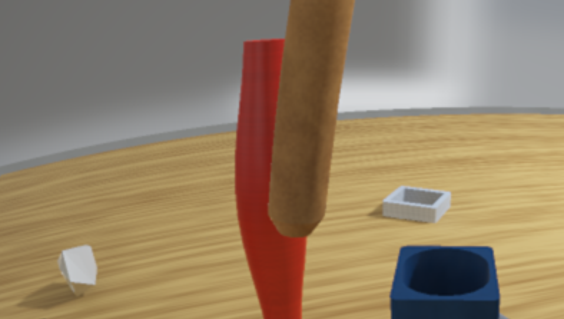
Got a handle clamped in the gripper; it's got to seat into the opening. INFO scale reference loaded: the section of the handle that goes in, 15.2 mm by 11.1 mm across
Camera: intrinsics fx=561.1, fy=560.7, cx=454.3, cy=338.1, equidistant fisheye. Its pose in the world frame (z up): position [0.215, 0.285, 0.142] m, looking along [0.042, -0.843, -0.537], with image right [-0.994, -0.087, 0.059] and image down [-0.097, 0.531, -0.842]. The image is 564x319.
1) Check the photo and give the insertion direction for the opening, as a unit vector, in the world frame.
[-0.05, 0.00, -1.00]

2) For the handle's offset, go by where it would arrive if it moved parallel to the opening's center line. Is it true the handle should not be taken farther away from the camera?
Yes

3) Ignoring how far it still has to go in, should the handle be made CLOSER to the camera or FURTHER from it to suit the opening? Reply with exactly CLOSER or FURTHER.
CLOSER

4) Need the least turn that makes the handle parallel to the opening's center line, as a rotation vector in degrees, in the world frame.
[-2, 10, 0]

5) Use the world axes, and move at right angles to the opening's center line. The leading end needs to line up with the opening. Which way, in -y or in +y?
+y

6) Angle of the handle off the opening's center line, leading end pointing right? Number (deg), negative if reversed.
-10

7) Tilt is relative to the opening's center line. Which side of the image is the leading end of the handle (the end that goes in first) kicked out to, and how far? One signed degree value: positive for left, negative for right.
10°

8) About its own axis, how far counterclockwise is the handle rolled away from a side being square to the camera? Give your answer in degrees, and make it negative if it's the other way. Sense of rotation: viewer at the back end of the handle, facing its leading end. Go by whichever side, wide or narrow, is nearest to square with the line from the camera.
-5

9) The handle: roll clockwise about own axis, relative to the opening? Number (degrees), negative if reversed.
-8

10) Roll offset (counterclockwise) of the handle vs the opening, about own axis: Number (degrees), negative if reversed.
8

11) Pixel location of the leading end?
(295, 228)

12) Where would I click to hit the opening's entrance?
(445, 270)

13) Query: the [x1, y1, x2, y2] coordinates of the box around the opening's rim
[401, 248, 489, 295]

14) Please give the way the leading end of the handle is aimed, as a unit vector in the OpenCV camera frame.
[-0.19, 0.84, 0.51]

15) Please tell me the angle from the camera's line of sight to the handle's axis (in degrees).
68 degrees

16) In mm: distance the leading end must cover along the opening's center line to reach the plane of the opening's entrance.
2.1 mm

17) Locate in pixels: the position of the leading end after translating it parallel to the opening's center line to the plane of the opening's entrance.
(297, 238)

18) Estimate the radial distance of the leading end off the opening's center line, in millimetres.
33.6 mm
